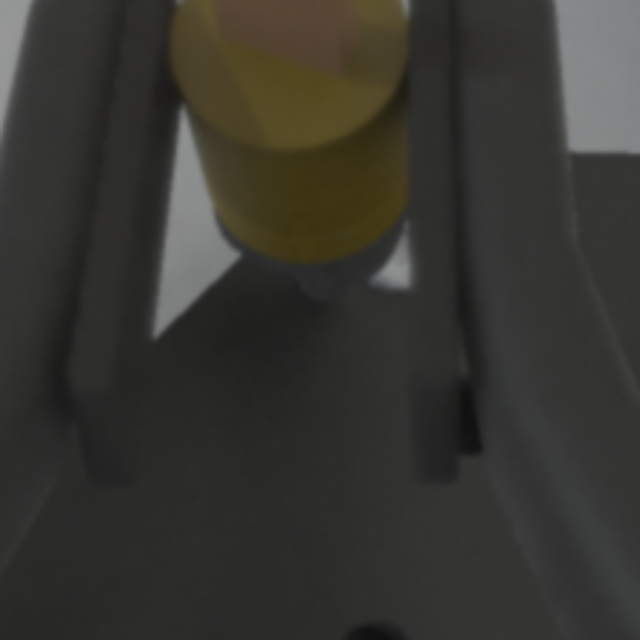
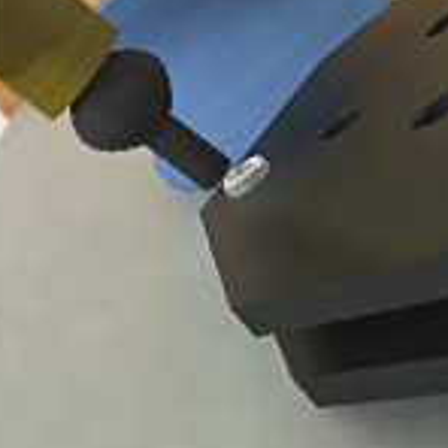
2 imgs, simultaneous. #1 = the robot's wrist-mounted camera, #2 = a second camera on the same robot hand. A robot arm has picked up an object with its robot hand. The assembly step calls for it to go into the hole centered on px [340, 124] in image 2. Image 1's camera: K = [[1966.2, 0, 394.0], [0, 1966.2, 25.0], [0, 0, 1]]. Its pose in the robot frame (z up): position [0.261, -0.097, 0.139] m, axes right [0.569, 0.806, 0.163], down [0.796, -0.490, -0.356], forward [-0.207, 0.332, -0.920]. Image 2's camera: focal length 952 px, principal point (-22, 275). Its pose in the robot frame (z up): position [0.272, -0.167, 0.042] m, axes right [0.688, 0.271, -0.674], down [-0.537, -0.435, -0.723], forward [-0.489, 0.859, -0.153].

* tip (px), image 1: (328, 269)
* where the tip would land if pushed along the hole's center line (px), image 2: (242, 203)
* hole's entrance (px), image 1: (467, 415)
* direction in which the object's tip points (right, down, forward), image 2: [0.81, 0.57, 0.15]
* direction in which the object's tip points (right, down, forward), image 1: [0.03, 0.44, 0.90]
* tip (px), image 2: (218, 175)
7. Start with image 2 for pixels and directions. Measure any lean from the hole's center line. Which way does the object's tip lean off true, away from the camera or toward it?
Away
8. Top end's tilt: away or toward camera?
toward
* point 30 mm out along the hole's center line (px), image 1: (583, 314)
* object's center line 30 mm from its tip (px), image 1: (295, 73)
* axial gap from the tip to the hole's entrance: 4.2 mm
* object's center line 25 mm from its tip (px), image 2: (33, 36)
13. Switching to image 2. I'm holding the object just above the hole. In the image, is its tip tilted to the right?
Yes
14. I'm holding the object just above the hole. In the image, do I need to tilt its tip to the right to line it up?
No
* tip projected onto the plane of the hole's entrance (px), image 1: (320, 285)
